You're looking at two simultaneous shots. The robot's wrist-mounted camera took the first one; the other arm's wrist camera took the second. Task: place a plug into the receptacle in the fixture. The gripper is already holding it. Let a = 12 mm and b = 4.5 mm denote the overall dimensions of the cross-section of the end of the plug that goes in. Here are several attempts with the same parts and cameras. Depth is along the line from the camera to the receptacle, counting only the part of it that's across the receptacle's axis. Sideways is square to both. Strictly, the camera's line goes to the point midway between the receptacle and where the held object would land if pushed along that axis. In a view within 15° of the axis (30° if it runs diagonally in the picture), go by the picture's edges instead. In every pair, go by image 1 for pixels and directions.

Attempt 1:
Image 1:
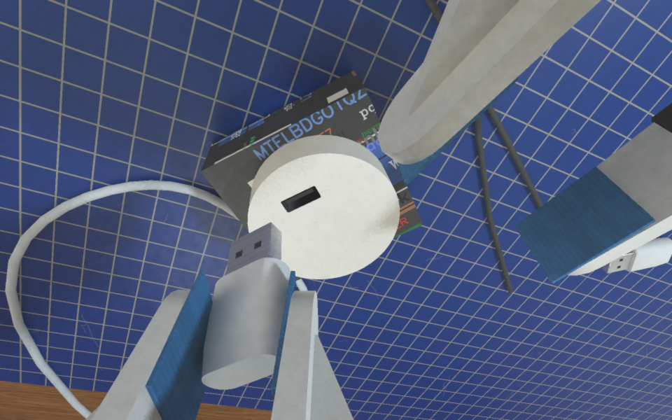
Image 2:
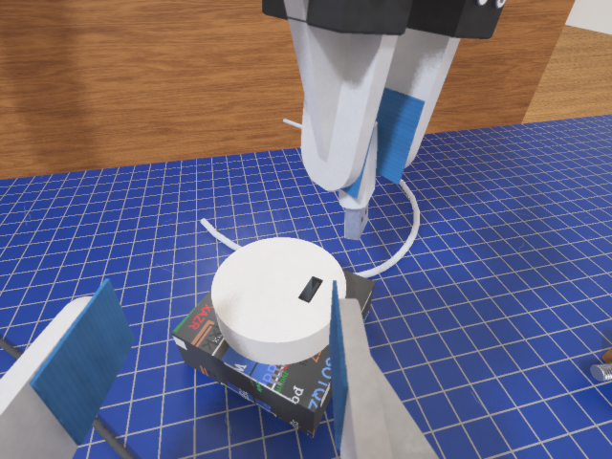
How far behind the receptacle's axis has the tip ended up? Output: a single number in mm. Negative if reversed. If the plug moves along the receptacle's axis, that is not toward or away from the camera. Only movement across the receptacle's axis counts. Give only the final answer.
-7
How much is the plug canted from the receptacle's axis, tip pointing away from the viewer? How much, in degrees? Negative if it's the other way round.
-9
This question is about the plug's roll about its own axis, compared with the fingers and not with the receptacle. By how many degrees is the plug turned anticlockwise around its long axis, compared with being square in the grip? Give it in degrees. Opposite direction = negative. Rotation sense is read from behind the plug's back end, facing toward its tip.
30
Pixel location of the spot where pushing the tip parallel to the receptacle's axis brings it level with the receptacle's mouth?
[262, 178]

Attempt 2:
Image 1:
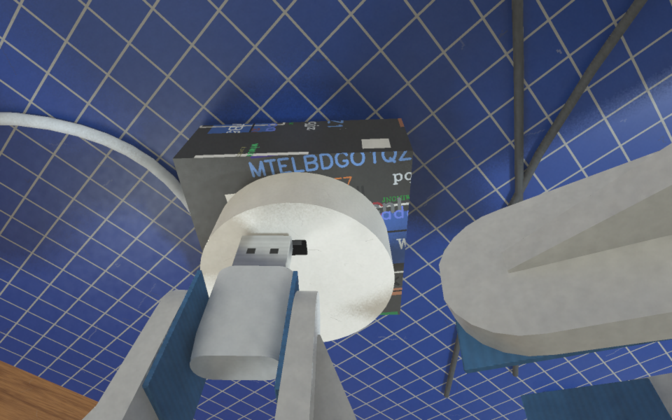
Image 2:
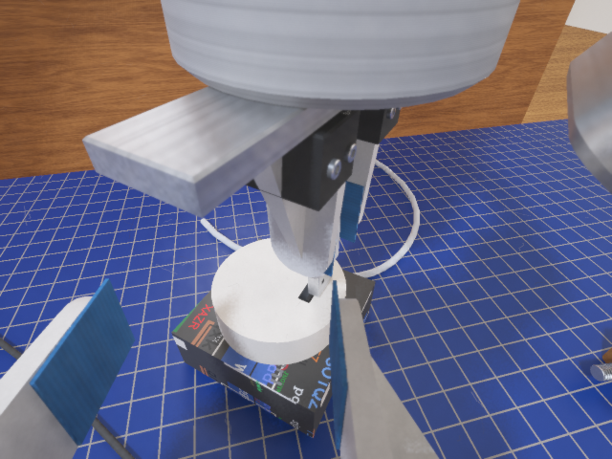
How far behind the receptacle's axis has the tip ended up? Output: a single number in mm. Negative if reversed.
-2
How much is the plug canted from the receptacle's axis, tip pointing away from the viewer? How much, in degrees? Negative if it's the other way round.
-2
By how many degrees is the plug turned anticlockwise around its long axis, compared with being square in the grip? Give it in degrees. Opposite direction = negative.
0
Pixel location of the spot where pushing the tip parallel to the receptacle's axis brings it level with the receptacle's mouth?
[268, 240]

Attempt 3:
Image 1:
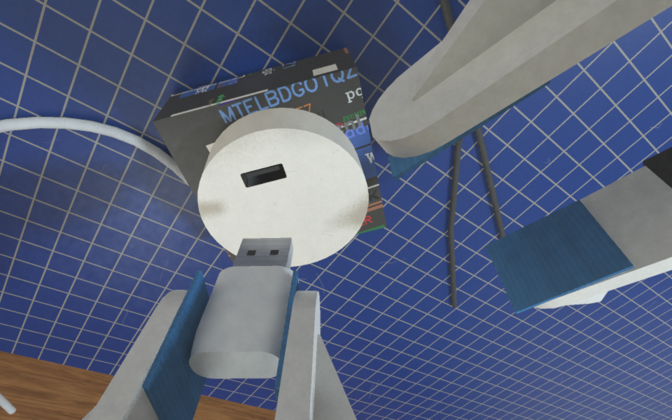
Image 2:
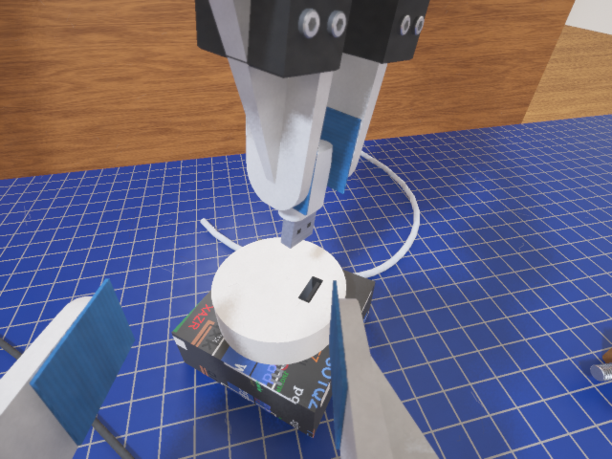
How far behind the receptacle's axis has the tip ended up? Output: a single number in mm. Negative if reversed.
5
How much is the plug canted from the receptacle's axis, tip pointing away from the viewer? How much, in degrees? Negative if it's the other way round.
2
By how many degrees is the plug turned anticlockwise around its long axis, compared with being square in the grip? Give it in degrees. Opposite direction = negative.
2
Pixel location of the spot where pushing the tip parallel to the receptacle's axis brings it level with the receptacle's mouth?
[271, 191]

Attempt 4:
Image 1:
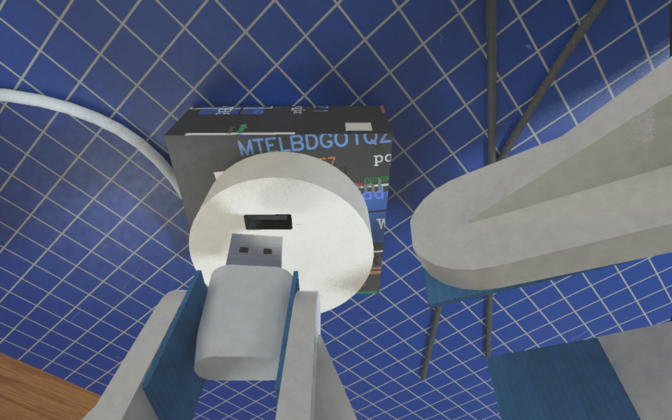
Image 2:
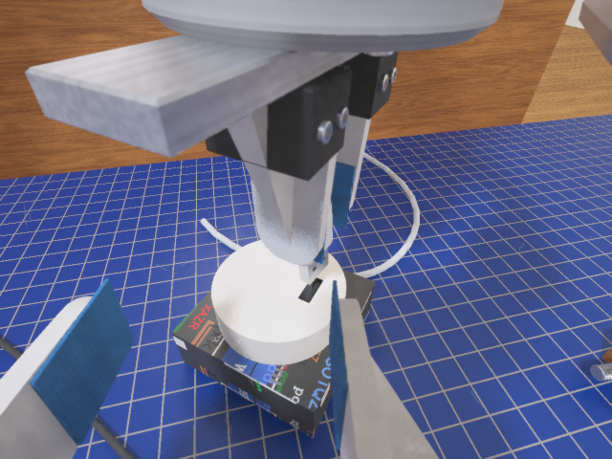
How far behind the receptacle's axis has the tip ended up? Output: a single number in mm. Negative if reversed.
0
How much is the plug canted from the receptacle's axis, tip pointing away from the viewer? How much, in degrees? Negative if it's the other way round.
-1
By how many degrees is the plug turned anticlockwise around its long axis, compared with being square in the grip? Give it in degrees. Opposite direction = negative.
-10
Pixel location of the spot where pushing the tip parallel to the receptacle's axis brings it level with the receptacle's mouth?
[262, 220]

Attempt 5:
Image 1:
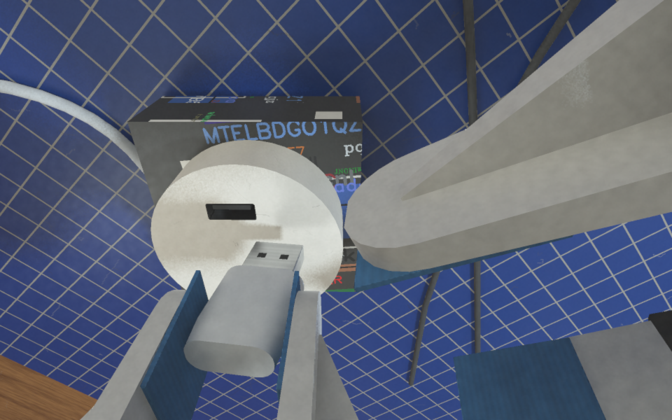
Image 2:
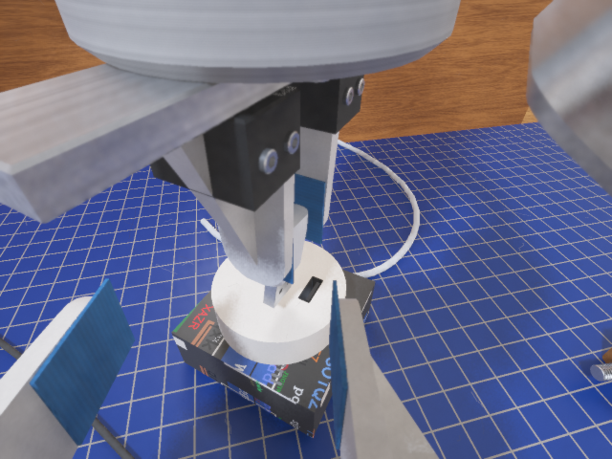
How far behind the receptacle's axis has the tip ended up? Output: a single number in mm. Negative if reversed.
2
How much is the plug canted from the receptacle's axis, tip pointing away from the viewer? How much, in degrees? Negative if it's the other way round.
2
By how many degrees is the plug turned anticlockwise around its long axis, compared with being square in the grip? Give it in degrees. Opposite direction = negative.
0
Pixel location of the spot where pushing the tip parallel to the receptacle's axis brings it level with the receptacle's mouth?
[283, 233]

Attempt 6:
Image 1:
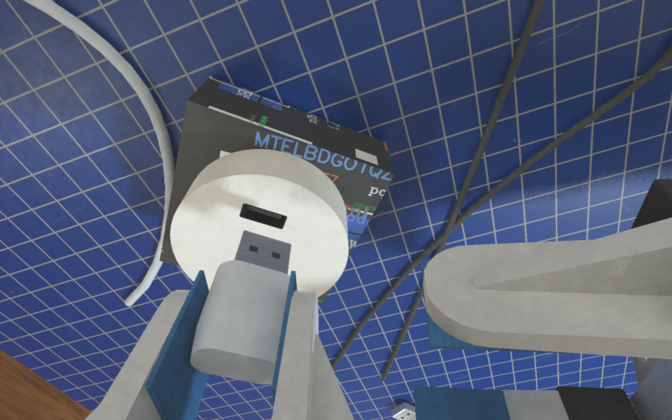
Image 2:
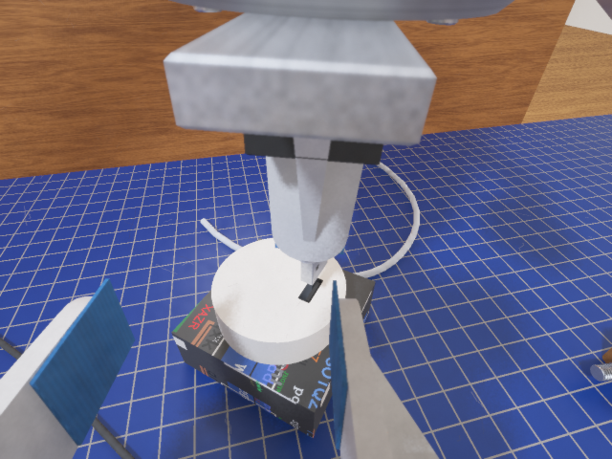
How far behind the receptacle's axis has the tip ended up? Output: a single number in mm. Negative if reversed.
-2
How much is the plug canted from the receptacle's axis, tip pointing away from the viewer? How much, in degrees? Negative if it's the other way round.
0
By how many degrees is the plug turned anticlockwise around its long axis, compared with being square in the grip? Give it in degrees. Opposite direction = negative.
-23
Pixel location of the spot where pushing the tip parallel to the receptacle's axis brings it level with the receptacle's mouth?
[272, 213]
